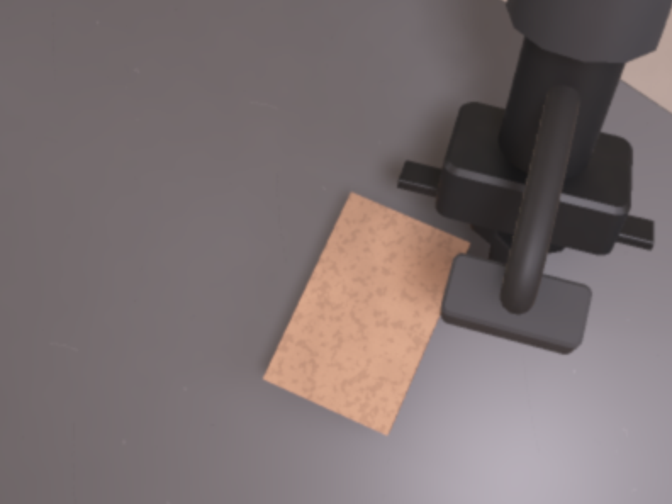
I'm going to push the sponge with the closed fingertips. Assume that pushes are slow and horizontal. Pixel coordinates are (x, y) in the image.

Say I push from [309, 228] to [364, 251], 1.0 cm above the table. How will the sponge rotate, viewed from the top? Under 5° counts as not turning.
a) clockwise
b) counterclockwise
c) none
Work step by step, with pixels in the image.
In the image, it goes mostly right.
The center of mass is at [370, 312].
The push's line passes above the center of mass.
Pushing right, above the center of mass, turns it clockwise.
Answer: a
